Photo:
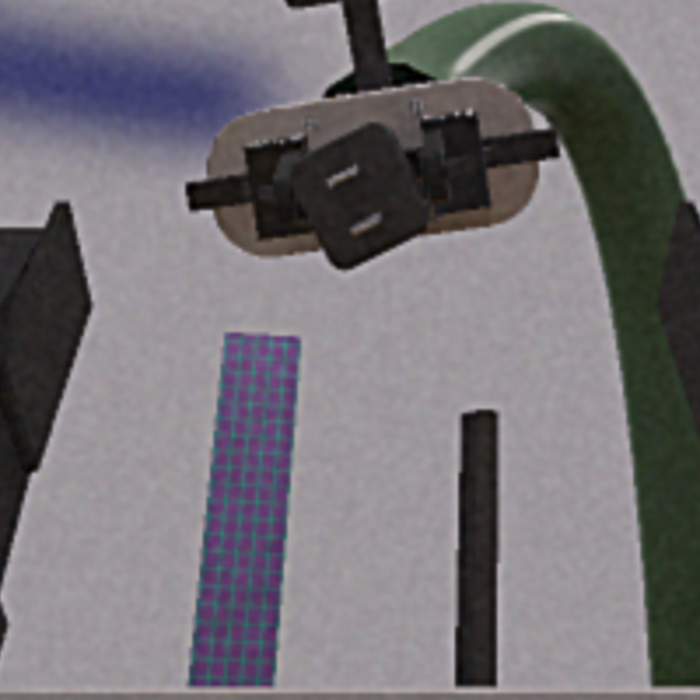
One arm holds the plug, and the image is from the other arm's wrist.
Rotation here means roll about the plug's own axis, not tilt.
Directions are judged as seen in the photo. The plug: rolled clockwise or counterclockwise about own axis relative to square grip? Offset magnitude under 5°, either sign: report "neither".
Counterclockwise
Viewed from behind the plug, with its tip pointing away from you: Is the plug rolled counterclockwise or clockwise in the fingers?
Clockwise
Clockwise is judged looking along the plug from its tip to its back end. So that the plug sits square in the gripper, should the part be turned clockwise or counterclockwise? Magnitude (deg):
Clockwise, 18.1°
